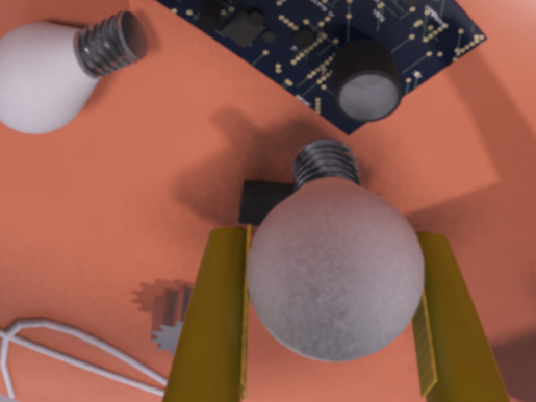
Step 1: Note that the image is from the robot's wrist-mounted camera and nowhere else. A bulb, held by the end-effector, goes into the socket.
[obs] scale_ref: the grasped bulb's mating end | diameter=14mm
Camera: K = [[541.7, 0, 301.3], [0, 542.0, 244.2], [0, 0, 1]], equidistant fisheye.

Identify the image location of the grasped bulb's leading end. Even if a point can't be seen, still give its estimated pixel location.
[325, 163]
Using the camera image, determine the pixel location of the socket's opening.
[368, 98]
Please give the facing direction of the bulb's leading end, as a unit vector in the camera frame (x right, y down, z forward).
[-0.02, -0.70, 0.71]
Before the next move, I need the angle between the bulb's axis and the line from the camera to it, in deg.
36
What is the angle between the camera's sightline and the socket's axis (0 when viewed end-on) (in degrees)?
40
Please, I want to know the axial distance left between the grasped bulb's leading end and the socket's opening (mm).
29.6
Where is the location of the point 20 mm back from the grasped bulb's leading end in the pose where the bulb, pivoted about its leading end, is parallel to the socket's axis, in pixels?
[330, 238]
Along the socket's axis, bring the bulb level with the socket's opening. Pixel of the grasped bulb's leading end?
[318, 80]
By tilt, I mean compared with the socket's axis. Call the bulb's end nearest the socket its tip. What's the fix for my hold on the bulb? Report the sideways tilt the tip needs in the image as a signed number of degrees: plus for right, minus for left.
2°
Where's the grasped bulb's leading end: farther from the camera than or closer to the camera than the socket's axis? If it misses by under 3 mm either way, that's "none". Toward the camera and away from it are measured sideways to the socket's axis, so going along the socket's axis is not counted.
closer
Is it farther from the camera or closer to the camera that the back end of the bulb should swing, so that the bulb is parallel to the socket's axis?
farther
